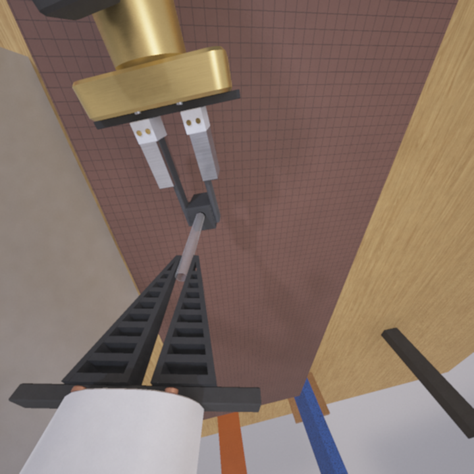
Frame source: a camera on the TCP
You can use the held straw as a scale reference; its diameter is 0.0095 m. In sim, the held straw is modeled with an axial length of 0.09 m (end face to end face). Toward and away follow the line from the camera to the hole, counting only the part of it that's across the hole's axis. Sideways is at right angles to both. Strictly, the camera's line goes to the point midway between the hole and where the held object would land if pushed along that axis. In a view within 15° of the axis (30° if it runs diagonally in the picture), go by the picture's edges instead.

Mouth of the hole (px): (201, 216)
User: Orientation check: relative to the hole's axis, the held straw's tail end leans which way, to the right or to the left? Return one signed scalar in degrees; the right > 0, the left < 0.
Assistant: 0.8
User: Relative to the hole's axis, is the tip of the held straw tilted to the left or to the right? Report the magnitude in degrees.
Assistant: Left, 0.8°
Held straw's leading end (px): (200, 216)
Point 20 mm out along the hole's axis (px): (198, 225)
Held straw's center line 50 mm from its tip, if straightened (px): (191, 243)
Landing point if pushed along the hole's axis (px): (201, 214)
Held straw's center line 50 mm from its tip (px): (191, 243)
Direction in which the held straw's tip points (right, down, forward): [0.00, -0.58, 0.81]
